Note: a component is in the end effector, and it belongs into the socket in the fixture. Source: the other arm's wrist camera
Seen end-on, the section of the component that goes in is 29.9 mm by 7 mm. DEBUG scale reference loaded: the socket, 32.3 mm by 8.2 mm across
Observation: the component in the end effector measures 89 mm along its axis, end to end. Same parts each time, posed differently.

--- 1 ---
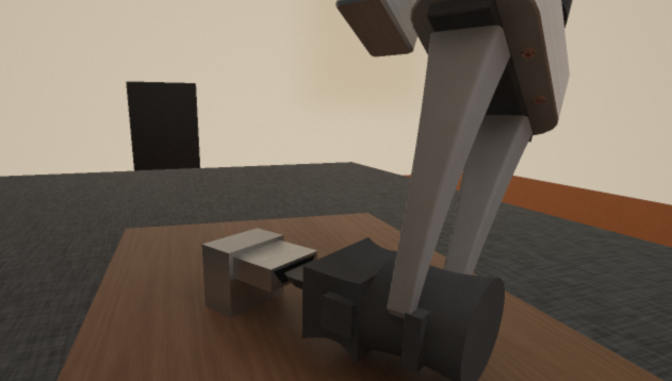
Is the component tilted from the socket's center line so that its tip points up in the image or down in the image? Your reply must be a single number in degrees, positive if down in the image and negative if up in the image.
0

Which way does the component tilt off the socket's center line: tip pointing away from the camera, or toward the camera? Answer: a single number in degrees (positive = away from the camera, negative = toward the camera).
0

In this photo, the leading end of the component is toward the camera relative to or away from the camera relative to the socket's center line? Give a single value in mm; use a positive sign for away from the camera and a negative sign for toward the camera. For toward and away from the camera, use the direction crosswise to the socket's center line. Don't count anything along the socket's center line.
0
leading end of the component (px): (299, 271)
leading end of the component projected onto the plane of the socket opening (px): (295, 269)

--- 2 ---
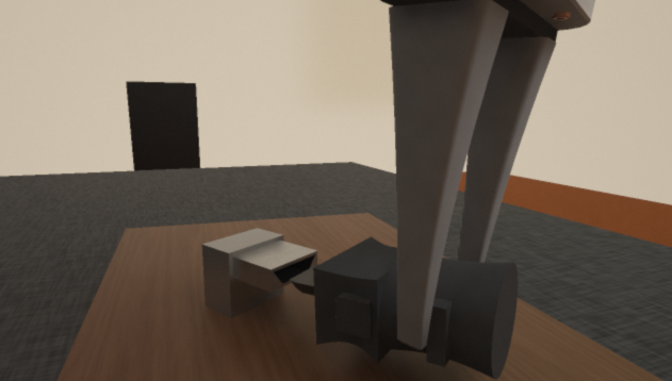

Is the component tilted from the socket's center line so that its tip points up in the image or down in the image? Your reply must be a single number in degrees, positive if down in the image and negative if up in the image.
6

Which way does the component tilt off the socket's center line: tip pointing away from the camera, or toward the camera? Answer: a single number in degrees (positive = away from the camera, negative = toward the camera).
-2

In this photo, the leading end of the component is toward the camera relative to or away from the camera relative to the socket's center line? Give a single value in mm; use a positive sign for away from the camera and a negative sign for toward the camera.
-4
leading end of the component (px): (304, 277)
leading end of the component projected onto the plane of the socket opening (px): (290, 272)

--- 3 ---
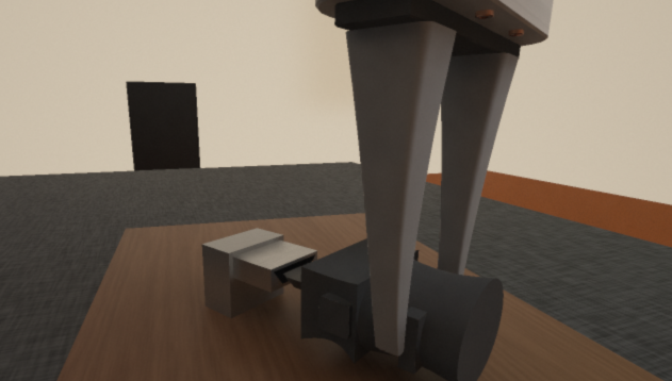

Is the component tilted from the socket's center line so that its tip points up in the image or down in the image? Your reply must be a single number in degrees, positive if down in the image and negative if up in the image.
0

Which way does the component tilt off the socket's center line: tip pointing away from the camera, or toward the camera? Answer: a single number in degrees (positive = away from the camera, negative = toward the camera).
0

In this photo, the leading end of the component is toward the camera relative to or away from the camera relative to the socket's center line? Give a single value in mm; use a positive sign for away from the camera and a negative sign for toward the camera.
0
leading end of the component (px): (299, 272)
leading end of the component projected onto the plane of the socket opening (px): (295, 270)

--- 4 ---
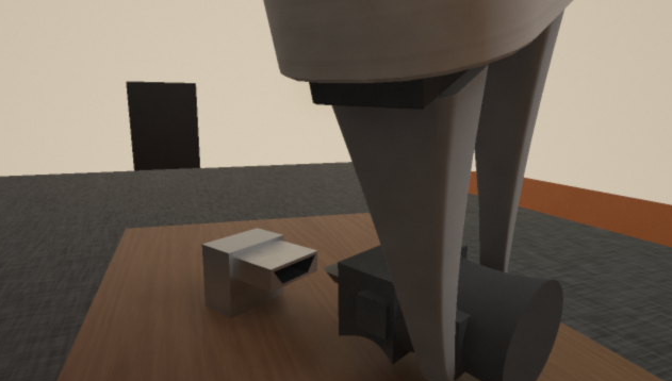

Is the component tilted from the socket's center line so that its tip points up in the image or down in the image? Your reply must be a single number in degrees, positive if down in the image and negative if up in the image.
-3

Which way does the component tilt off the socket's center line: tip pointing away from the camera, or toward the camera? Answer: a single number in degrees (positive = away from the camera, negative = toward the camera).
8

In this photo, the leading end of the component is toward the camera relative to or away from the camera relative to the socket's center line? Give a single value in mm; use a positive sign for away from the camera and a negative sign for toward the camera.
6
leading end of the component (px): (340, 266)
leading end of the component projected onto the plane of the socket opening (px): (307, 256)

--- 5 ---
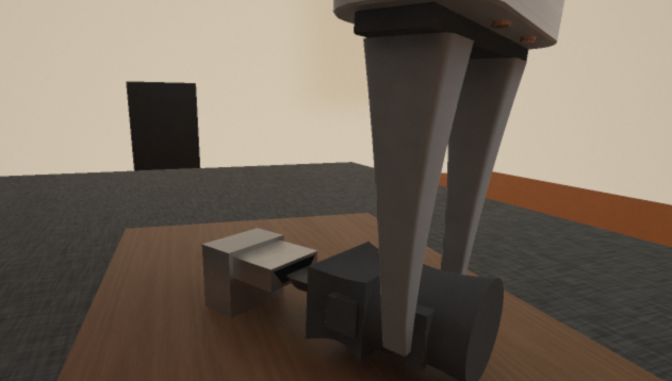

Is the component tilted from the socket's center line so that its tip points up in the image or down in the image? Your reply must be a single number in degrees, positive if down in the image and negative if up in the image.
1

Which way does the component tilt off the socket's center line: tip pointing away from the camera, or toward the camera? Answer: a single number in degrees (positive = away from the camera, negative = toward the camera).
-2

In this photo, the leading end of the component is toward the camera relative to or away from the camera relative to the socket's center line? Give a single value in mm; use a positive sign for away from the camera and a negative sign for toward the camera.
2
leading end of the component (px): (301, 274)
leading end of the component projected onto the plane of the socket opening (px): (297, 273)

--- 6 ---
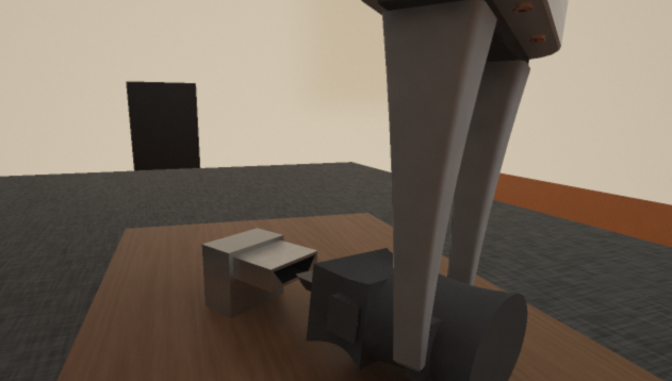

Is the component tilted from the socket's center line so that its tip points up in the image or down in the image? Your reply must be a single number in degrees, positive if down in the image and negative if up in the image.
-3

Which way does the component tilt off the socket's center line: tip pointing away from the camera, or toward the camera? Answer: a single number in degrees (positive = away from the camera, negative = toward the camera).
5

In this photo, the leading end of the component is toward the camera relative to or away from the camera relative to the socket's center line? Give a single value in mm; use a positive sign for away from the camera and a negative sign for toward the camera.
-1
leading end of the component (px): (312, 275)
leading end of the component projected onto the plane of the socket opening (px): (295, 269)
